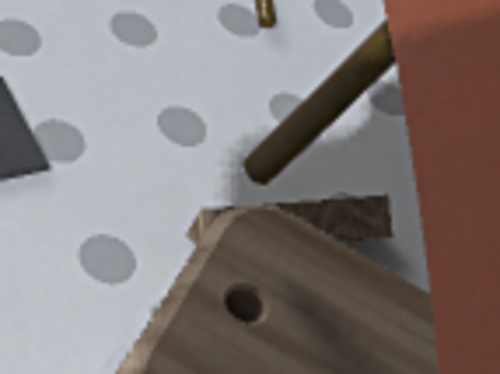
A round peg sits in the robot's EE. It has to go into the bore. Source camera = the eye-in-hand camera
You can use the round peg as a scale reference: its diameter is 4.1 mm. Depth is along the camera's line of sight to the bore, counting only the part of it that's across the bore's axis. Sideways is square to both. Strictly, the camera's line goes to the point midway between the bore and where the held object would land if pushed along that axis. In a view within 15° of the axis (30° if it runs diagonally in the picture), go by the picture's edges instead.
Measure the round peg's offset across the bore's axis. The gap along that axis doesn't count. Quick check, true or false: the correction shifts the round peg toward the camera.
True
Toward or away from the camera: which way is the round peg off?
Away from the camera
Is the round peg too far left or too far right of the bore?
left
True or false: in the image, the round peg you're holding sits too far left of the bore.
True
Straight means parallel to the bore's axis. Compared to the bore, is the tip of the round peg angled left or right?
Left.
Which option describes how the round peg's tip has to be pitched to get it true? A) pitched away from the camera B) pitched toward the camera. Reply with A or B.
A
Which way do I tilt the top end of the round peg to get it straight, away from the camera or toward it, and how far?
Toward the camera, 14 degrees
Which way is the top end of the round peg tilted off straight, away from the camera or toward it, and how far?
Away from the camera, 14 degrees
